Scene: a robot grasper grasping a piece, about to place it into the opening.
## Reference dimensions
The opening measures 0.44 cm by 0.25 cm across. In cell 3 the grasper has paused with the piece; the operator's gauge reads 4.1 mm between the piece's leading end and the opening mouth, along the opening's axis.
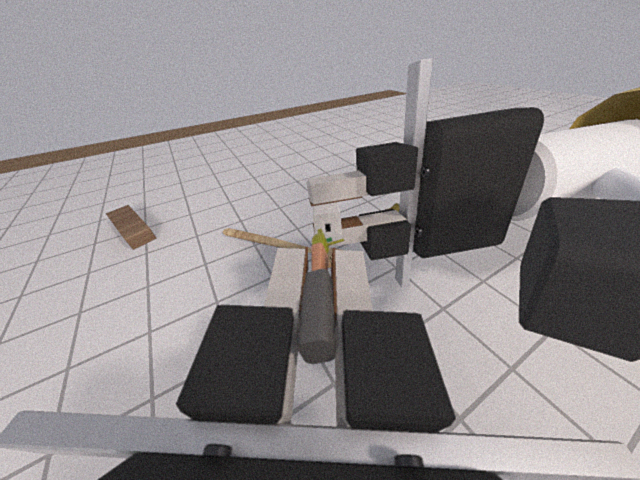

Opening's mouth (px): (327, 227)
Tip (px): (320, 231)
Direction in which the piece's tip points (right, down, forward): [0.04, -0.51, 0.86]
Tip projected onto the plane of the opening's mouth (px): (320, 228)
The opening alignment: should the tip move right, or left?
Right
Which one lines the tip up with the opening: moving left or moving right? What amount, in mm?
Right, 3.6 mm
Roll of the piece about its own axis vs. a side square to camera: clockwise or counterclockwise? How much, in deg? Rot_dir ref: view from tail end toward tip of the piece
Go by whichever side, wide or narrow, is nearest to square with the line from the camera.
Unclear from this view: probably between 4 degrees counterclockwise and 38 degrees counterclockwise. I'd look again from closer, or from another side.
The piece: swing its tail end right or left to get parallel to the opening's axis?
Right
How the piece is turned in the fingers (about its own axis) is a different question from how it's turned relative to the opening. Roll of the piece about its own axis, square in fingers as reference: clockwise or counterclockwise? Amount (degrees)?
Can't tell exactly from this view: somewhere between 3 degrees counterclockwise and 37 degrees counterclockwise. I'd look again from closer, or from another side.
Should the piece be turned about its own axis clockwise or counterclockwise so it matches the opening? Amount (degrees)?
Can't tell exactly from this view: probably between 33 degrees clockwise and 1 degree counterclockwise. A closer look or another angle would help.
